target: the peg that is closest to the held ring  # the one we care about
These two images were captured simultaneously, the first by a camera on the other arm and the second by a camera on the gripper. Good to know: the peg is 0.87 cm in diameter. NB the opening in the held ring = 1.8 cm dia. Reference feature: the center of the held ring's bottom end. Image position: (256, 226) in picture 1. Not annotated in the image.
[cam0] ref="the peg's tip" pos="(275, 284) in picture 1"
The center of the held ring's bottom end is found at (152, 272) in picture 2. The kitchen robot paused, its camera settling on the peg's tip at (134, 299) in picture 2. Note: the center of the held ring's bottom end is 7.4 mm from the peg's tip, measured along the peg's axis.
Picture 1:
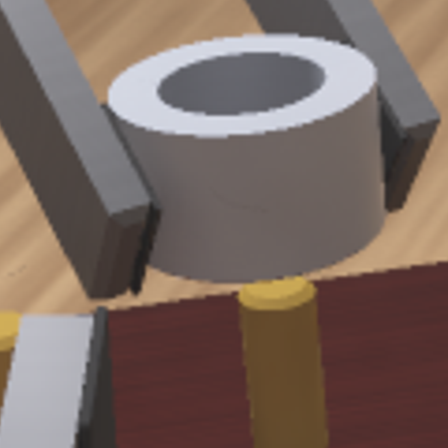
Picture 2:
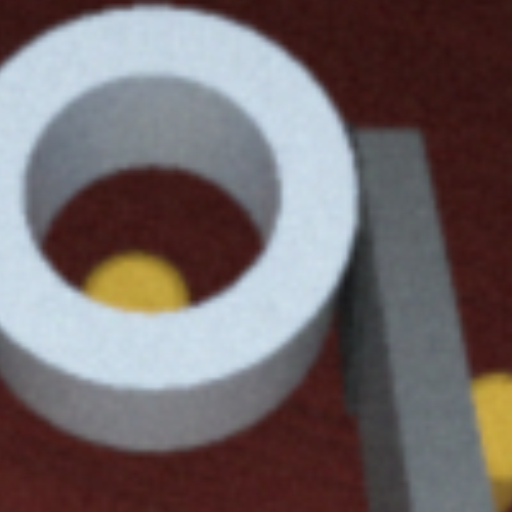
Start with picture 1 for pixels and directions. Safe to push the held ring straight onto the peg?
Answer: Yes. It's lined up and straight, so push it straight on.
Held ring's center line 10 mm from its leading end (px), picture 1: (247, 141)
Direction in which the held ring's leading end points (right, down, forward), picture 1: [0.07, 0.86, 0.51]
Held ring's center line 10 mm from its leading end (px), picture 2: (152, 225)
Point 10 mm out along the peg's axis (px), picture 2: (132, 257)
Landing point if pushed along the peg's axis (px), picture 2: (153, 303)
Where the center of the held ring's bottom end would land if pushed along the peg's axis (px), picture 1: (262, 287)
